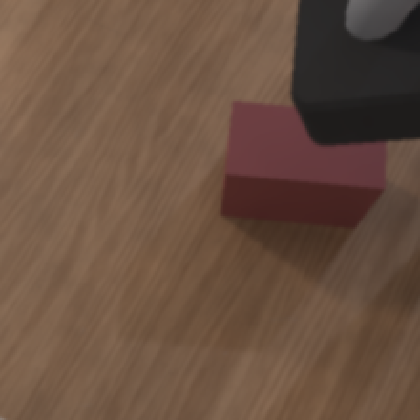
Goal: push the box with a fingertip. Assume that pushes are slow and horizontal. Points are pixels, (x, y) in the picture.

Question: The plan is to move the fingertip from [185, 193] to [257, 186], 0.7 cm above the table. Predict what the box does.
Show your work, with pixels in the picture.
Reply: In the picture, it goes mostly right.
The center of mass is at [298, 168]. Projected to the push's height, it's at [292, 183].
The push's line passes through the center of mass.
Pushing right, through the center of mass, slides it with almost no turn.
Answer: It slides along with almost no turn.
